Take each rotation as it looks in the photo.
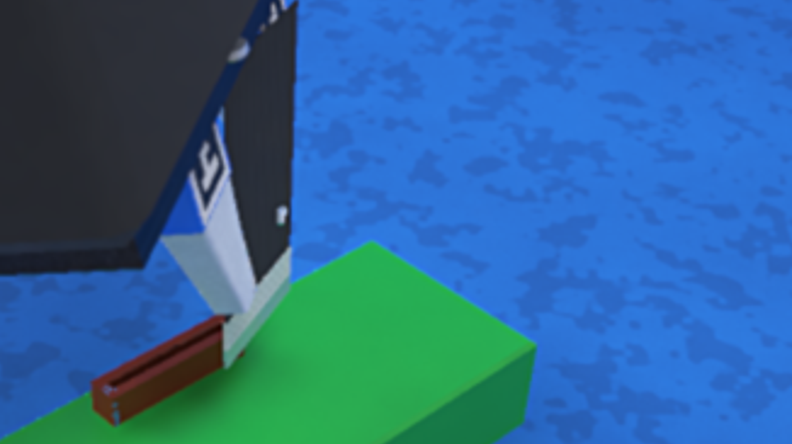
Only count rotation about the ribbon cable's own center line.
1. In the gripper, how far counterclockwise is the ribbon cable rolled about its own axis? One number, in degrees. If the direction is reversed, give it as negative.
-13
